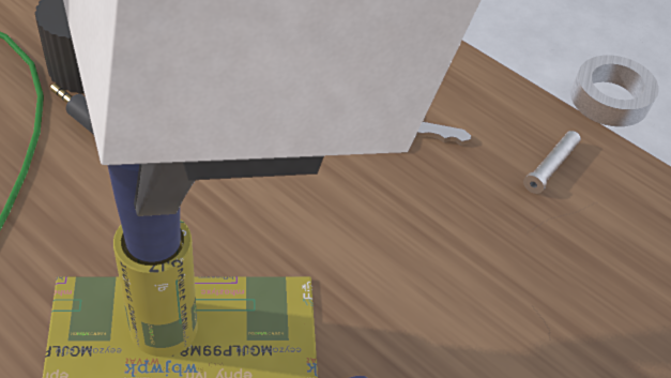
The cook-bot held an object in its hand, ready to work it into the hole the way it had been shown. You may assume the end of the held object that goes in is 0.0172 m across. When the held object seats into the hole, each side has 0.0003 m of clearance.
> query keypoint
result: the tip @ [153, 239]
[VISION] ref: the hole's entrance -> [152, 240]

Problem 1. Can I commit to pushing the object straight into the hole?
Yes. It's lined up and straight, so guide it straight in.
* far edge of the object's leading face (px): [150, 219]
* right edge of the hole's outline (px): [184, 236]
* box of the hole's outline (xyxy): [120, 215, 184, 265]
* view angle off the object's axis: 38.3 degrees
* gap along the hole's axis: 0.2 mm
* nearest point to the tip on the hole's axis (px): [152, 239]
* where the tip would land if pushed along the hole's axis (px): [153, 240]
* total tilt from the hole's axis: 0.1 degrees
